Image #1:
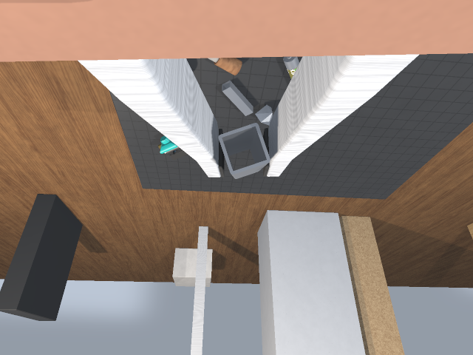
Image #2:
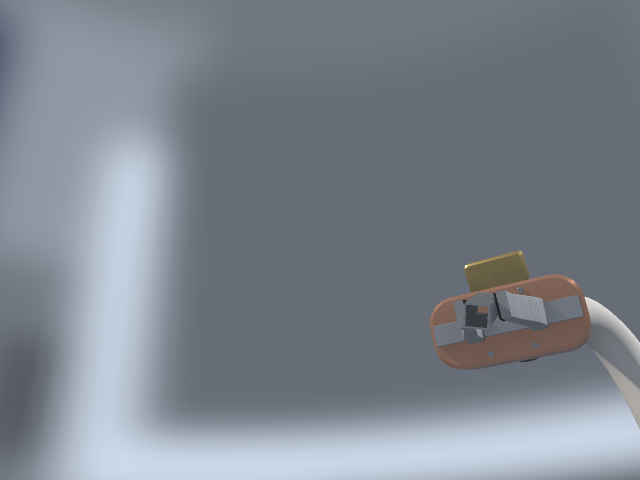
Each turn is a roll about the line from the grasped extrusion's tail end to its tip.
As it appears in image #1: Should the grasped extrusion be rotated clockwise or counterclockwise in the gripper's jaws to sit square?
clockwise
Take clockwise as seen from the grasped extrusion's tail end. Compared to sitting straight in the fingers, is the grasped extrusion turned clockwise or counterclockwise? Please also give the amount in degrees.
counterclockwise, 18.0 degrees
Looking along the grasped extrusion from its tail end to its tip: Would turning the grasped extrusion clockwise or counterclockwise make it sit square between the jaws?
clockwise
